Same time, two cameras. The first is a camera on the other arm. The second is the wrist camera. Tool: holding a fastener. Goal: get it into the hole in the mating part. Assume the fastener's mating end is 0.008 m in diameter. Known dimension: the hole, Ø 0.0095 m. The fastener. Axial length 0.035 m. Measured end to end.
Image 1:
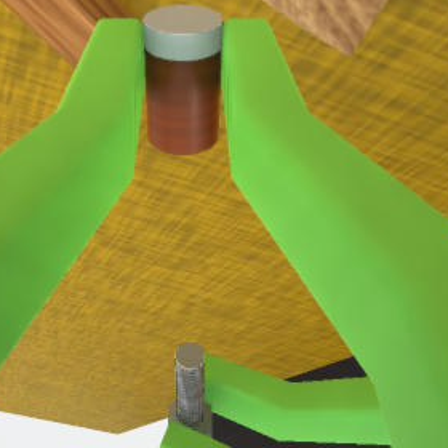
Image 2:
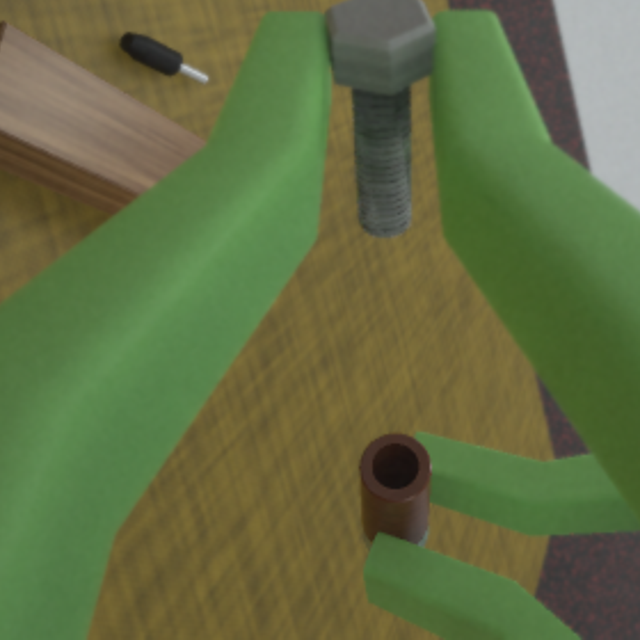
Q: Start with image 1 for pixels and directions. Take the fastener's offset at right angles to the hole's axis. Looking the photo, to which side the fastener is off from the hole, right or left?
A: Right
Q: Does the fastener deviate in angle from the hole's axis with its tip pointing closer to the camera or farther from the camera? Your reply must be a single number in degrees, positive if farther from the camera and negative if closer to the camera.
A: -1
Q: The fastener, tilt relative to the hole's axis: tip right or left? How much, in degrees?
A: 0°
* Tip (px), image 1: [190, 355]
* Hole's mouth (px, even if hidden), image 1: [183, 135]
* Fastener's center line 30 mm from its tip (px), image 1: [190, 422]
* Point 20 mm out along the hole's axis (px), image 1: [182, 212]
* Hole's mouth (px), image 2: [395, 465]
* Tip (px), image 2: [384, 220]
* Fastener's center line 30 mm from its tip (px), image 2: [379, 46]
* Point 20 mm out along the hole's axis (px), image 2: [396, 407]
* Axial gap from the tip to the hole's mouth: 69.0 mm
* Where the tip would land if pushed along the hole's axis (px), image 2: [386, 472]
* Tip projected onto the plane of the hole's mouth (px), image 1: [192, 132]
